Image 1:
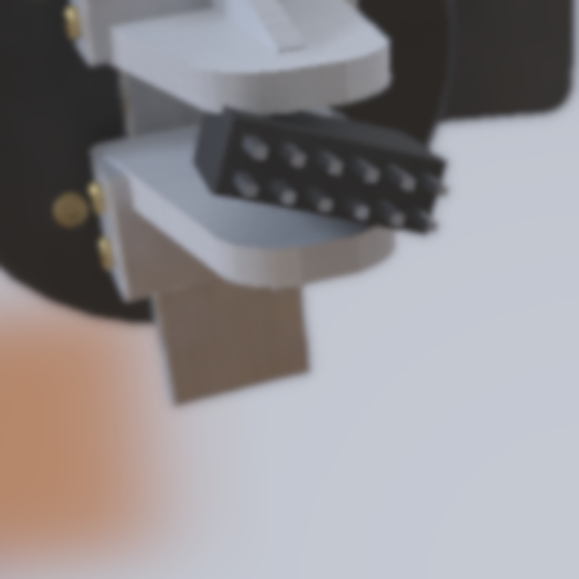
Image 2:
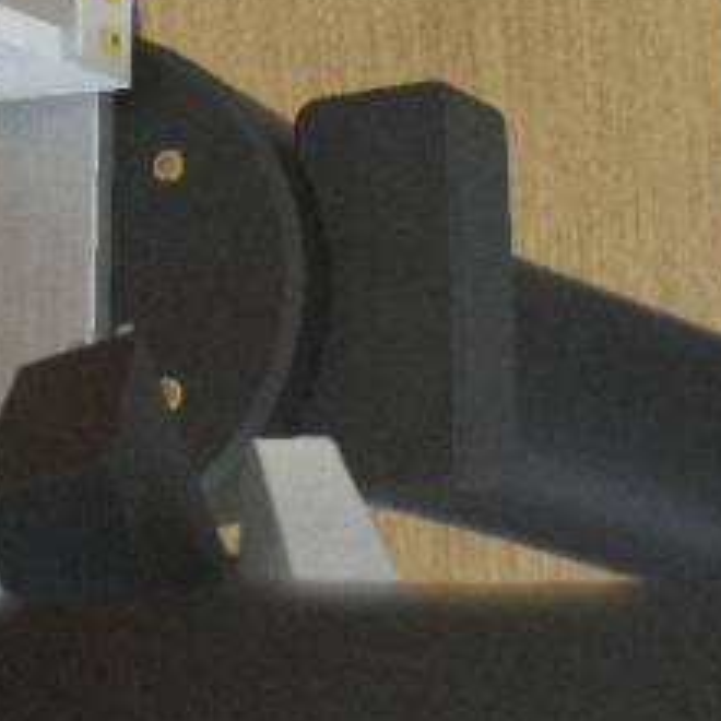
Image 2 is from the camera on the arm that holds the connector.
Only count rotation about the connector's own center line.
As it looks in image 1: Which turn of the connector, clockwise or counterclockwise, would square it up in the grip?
counterclockwise

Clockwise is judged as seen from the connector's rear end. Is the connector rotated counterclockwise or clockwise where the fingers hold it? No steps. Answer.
counterclockwise

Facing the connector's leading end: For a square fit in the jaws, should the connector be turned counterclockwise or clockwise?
counterclockwise
